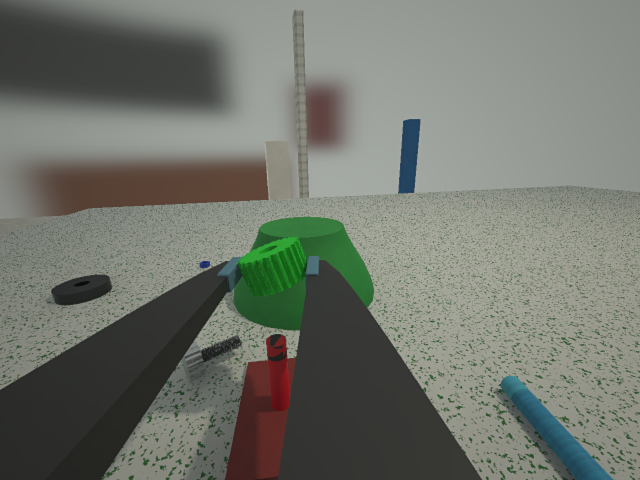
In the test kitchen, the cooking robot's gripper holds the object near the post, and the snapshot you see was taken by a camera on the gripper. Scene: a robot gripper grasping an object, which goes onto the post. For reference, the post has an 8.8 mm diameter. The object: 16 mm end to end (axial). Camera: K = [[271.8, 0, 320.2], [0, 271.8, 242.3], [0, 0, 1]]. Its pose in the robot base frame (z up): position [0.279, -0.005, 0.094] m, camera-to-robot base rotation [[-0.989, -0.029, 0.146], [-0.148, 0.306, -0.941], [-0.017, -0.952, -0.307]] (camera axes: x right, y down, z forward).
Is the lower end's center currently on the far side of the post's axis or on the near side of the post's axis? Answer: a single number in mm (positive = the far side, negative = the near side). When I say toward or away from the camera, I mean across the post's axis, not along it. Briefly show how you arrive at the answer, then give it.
Lower end at (280, 280), post at (276, 340)
Gap along the axis ≈ 21.9 mm
Pushed straight on, it lands at (283, 320)
Its miss has a component of 18.3 px to the far side
Scale that way ≈ 1.28 px/mm
Offset = 18.3 / 1.28 = 14.3 mm
Answer: 14.3
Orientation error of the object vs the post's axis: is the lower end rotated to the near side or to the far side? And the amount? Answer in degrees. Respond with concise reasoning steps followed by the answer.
If it were straight, the object would be seen about 65° from end-on
It's seen about 72° from end-on
Its top leans 72 - 65 = 7° to the far side, so its lower end points to the near side
Answer: 7° to the near side
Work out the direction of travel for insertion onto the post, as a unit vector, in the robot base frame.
[0.00, 0.00, -1.00]
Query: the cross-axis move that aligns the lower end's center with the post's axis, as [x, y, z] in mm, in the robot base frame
[-0.8, 14.8, 0.0]
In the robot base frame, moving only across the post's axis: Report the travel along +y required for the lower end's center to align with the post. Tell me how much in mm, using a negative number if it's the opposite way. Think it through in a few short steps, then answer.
Move right ≈ -4.1 mm, along [-0.94, -0.33, 0.00]
Move to the far side ≈ -14.3 mm, along [0.33, -0.94, 0.00]
y: -4.1 × -0.33 + -14.3 × -0.94 = 14.8 mm
Answer: 14.8
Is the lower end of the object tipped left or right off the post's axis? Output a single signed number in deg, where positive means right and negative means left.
17
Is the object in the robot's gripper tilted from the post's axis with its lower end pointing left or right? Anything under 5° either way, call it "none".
right
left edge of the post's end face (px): (265, 341)
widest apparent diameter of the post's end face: 20 px
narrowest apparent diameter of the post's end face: 13 px
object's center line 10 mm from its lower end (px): (272, 261)
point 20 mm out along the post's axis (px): (272, 299)
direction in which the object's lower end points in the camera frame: [0.33, 0.91, 0.24]
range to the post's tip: 12.9 cm
